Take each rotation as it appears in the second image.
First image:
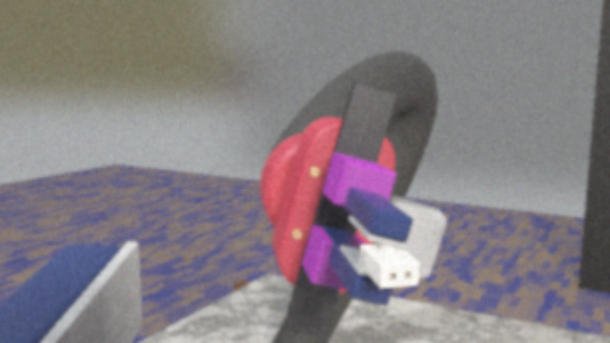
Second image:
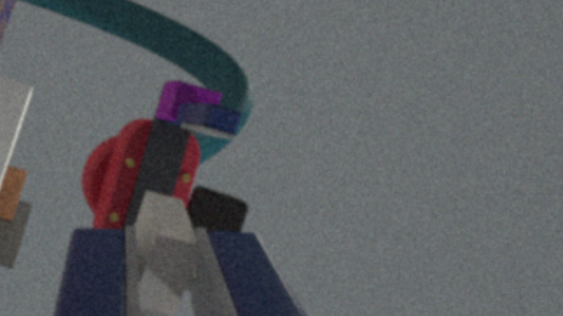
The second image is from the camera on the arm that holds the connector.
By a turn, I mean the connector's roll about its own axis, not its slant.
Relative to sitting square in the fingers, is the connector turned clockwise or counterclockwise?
Clockwise
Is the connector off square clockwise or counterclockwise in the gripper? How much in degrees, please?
15° clockwise
